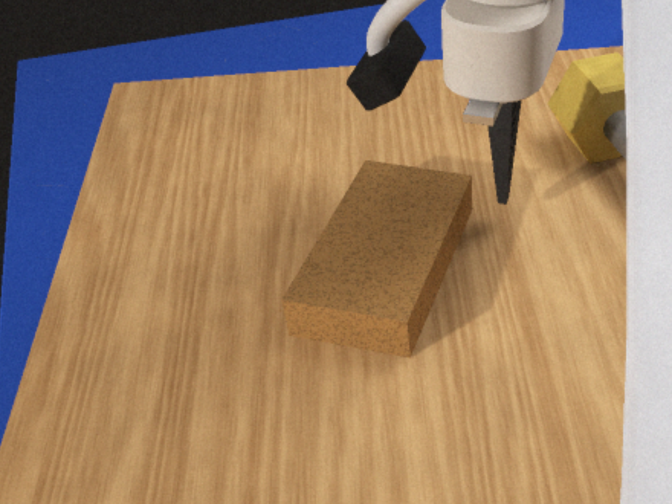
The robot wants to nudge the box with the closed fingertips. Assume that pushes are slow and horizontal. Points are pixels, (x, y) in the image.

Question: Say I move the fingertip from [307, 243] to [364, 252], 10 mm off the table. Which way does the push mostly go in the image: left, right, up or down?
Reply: right

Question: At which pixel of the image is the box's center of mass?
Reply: [386, 250]

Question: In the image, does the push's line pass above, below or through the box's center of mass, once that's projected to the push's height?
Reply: Through it

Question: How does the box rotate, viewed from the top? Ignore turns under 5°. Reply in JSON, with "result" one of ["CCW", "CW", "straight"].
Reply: {"result": "straight"}
